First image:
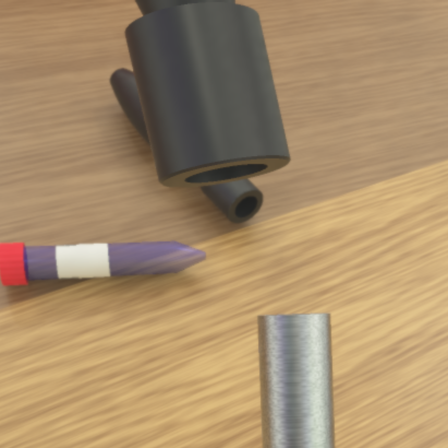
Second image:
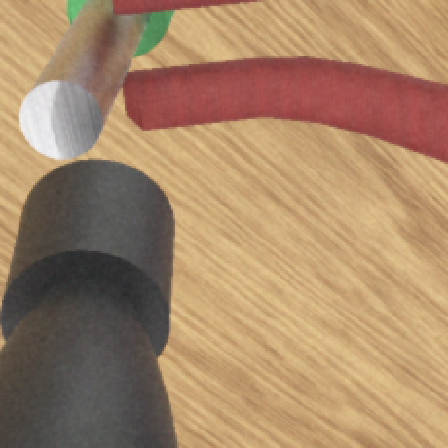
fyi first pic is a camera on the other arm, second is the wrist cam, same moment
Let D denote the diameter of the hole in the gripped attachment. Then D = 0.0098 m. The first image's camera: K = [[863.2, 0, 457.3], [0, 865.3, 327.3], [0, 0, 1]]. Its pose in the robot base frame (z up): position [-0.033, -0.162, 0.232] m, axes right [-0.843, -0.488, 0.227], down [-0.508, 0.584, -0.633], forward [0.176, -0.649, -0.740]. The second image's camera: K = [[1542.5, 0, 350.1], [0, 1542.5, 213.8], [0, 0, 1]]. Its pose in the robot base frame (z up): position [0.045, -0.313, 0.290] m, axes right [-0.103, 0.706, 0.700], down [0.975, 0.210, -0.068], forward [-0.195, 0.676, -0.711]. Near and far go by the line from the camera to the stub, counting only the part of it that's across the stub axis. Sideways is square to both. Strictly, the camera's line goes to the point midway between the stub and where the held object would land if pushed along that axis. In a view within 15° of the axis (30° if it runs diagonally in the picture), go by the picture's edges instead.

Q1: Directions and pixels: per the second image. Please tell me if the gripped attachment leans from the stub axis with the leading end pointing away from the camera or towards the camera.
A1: towards
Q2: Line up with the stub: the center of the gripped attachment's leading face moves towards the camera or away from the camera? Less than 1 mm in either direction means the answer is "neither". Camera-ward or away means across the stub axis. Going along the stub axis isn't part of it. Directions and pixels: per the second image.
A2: towards
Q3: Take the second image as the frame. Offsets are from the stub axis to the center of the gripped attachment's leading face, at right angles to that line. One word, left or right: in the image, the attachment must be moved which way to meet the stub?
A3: left
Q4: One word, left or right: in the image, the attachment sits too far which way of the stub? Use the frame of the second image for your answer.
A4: right
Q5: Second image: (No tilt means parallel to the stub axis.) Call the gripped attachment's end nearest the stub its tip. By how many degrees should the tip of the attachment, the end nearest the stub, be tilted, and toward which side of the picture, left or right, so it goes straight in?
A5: 7° to the right
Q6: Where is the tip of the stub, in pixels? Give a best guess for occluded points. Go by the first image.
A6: (294, 314)
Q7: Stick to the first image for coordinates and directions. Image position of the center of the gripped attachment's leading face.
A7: (226, 173)
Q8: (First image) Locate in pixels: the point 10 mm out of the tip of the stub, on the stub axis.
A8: (291, 234)
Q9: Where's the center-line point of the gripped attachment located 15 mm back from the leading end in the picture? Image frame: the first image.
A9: (198, 46)
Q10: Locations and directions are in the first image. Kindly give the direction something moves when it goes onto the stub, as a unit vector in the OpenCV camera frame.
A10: [0.03, 1.00, 0.04]
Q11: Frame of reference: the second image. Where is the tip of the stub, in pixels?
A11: (61, 120)
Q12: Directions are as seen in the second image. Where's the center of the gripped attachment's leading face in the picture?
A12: (98, 224)
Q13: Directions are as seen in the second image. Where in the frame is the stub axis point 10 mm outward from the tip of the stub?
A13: (46, 148)
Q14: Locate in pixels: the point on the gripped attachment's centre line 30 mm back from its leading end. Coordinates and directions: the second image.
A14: (74, 406)
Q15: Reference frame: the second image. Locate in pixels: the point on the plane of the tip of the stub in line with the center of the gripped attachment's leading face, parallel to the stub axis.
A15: (119, 169)
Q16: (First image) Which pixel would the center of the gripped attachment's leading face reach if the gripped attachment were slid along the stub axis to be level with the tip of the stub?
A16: (232, 317)
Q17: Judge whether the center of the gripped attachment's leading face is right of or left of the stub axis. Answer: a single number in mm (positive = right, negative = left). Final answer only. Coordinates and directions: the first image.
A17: -7.4
